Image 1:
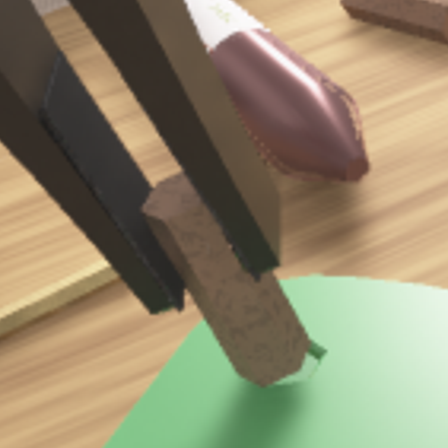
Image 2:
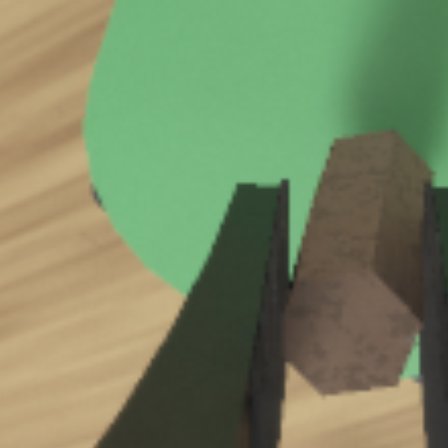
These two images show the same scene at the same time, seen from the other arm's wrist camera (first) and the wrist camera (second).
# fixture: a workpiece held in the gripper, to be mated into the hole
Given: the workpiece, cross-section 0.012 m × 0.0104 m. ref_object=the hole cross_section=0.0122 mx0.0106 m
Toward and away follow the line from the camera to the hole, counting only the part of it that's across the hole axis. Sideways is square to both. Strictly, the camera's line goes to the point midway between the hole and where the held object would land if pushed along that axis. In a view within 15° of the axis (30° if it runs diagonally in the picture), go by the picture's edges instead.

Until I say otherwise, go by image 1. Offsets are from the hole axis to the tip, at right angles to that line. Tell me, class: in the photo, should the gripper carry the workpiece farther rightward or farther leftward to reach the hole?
It should carry it farther rightward.
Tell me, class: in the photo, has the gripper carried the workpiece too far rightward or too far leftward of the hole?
It has carried it too far leftward.
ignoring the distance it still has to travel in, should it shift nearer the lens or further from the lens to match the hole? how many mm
further from the lens, 3.3 mm
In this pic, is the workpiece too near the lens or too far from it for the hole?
Too near
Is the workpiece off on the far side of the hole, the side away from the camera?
No
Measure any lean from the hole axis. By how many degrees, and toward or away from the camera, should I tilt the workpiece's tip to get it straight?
2 degrees, toward the camera.
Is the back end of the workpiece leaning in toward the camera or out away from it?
toward
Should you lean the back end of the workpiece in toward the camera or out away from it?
away
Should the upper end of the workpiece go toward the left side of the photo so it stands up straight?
No
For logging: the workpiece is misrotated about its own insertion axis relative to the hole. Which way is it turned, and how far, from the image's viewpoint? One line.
counterclockwise 3 degrees
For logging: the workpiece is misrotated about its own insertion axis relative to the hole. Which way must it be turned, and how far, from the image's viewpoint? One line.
clockwise 3 degrees
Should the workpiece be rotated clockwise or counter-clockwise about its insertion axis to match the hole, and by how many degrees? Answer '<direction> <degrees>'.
clockwise 3
